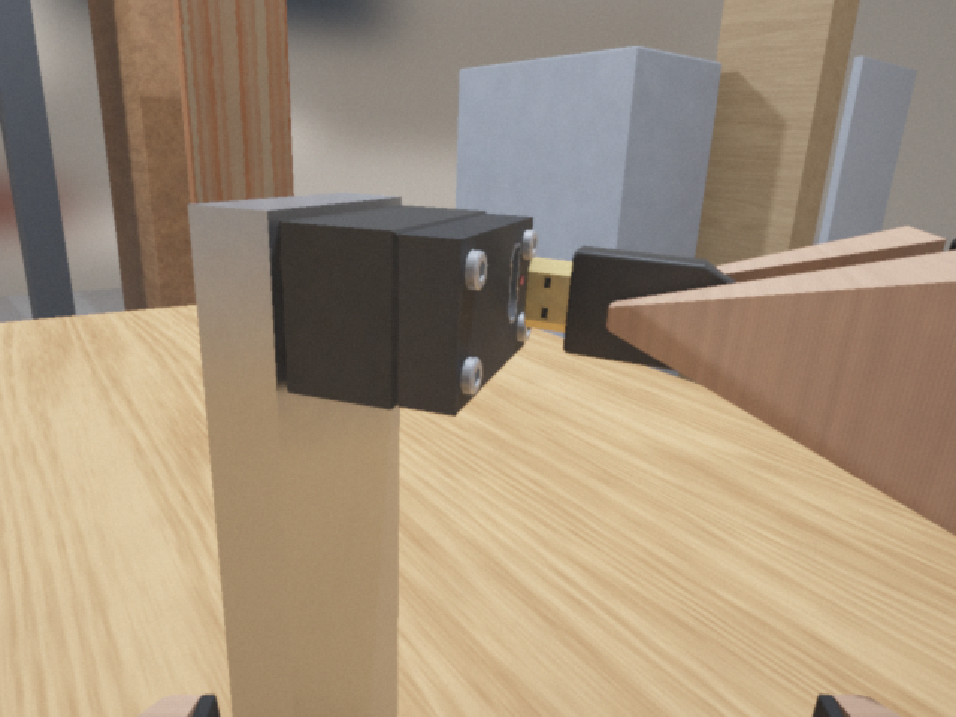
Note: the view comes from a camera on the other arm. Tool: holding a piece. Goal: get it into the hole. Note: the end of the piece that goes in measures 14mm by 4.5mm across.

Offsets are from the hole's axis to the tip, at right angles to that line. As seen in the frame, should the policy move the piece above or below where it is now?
Above

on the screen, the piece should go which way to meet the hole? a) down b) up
b

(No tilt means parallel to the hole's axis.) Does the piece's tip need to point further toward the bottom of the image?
Yes

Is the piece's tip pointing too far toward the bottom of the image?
No

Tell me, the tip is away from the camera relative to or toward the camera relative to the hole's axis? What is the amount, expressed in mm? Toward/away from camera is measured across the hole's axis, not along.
0.4 mm away

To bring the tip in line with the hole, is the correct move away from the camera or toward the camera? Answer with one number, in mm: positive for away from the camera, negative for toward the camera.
-0.4
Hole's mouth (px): [514, 284]
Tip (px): [528, 293]
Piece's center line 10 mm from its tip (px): [576, 299]
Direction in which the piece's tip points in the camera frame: [-0.94, -0.16, 0.30]
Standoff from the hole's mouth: 3.1 mm
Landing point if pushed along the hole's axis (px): [513, 291]
